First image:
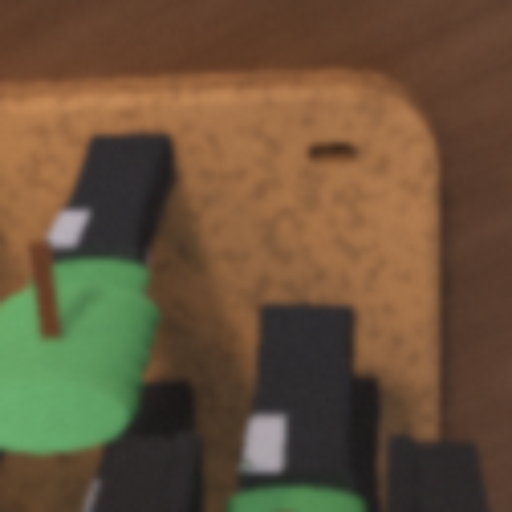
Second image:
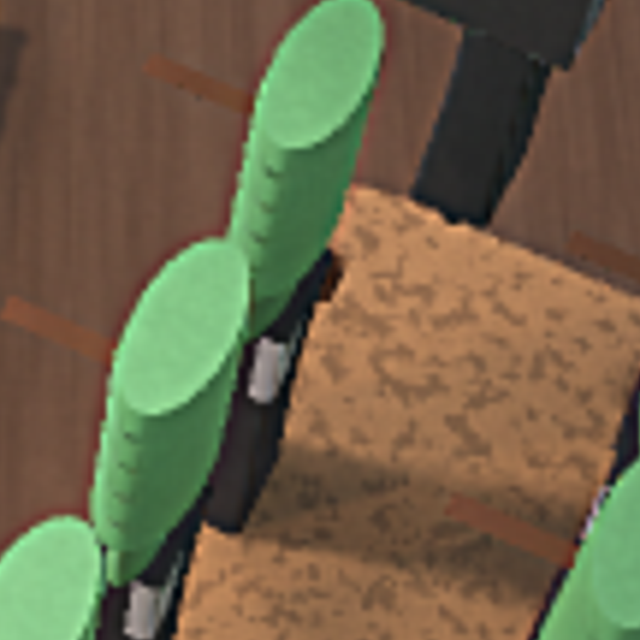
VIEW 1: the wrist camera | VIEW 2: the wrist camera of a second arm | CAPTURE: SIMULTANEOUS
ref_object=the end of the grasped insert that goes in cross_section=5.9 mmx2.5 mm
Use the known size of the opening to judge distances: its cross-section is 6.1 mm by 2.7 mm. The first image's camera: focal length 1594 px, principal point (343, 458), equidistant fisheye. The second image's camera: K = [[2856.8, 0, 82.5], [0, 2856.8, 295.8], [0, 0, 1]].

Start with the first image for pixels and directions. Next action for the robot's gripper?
Turn the grasped insert 2° anticlockwise, as seen from its tail end. Shift the grasped insert 0.2 cm to the right and 1.0 cm toward the viewer. Then guide it straight in.

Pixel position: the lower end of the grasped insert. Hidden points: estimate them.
(308, 311)

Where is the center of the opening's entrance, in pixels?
(332, 153)

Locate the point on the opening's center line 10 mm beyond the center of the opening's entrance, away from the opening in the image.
(330, 184)

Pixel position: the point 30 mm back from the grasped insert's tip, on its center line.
(299, 454)

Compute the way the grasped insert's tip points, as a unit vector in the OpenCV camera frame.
[0.01, -0.52, 0.85]

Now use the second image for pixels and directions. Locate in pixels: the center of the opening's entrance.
(327, 277)

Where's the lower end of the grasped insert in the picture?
(457, 206)

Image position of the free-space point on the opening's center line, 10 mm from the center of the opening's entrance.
(342, 219)

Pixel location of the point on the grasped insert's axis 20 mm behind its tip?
(502, 68)

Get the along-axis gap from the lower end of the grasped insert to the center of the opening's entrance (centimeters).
2.2 cm

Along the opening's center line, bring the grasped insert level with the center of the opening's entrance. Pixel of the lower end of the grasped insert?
(413, 340)

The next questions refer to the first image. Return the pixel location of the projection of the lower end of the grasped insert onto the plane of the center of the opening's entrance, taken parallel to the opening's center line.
(313, 229)
